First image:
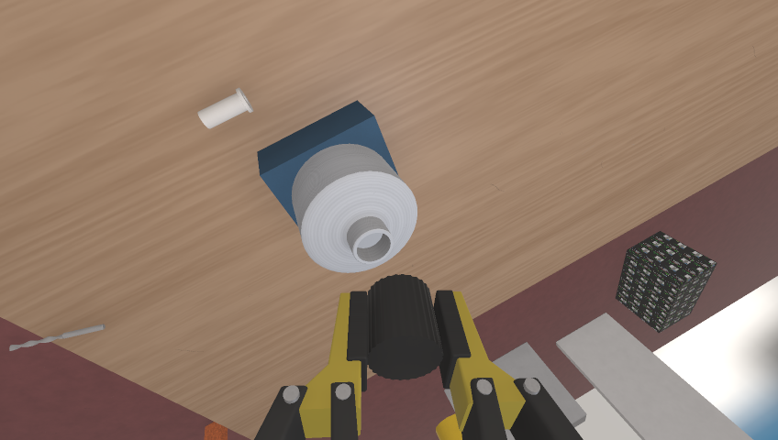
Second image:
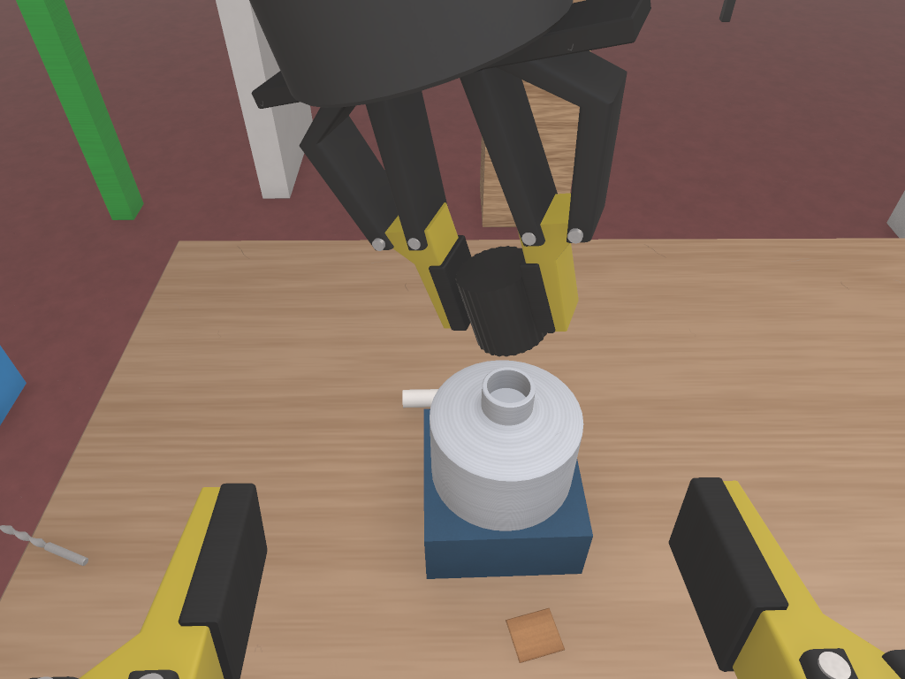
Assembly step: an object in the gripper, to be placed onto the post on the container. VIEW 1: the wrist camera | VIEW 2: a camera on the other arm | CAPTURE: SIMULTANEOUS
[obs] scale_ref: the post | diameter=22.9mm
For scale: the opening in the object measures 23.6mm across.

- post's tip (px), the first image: (373, 247)
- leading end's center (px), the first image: (398, 297)
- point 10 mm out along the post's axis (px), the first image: (380, 259)
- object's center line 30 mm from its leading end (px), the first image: (405, 358)
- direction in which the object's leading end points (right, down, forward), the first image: [-0.06, -0.57, 0.82]
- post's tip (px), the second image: (508, 386)
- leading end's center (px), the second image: (512, 331)
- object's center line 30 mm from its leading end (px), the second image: (493, 268)
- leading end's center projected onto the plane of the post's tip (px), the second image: (507, 389)
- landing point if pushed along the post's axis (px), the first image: (374, 250)

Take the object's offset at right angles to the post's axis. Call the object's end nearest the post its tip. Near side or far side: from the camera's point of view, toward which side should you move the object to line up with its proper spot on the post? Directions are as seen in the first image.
Near side

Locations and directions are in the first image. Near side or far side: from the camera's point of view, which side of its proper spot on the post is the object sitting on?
Far side

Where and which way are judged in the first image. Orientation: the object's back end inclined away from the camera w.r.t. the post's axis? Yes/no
no

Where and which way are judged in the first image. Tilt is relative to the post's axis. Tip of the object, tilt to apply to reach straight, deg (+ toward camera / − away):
6°

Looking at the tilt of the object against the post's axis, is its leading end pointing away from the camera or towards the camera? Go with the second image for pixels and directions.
towards

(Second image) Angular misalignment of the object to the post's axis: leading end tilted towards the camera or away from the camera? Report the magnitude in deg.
towards, 4°
